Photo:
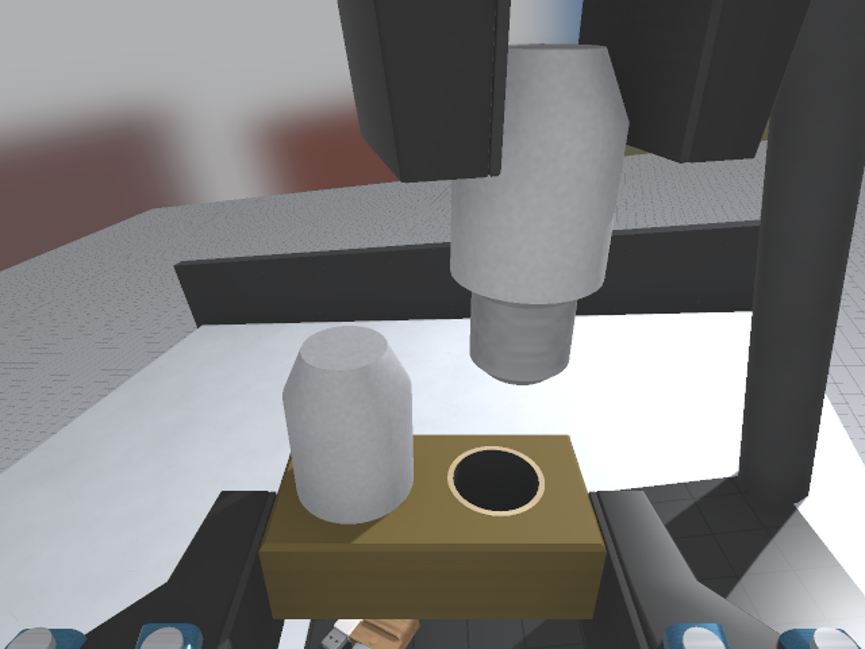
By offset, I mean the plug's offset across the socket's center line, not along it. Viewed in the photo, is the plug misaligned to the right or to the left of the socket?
Right

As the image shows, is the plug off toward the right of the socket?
Yes

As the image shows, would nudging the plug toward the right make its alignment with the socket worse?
Yes

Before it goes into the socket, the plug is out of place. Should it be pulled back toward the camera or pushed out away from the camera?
Pushed out

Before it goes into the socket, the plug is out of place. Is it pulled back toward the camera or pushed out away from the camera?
Pulled back
